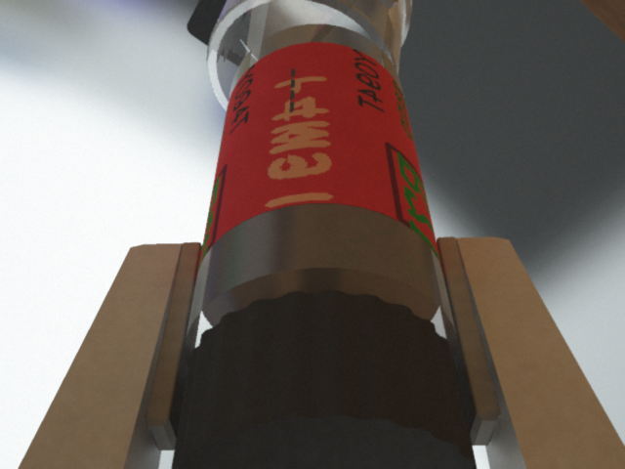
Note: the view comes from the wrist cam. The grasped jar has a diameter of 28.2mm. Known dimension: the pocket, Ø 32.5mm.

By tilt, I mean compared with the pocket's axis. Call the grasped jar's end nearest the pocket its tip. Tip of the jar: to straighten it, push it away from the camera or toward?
Toward
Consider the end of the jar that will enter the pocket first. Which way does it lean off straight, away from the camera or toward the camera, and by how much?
Away from the camera, 8.3°
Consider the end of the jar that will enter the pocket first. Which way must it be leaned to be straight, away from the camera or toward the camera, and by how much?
Toward the camera, 8.3°
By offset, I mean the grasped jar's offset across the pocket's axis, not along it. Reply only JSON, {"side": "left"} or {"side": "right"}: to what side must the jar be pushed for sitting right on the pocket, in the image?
{"side": "left"}
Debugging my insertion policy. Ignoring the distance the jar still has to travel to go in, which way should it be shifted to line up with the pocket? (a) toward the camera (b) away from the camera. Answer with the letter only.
b
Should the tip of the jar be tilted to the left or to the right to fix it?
The tip should be tilted to the right.
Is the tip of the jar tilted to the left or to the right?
The tip is tilted to the left.
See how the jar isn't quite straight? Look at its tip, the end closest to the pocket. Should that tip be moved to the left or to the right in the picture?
Right
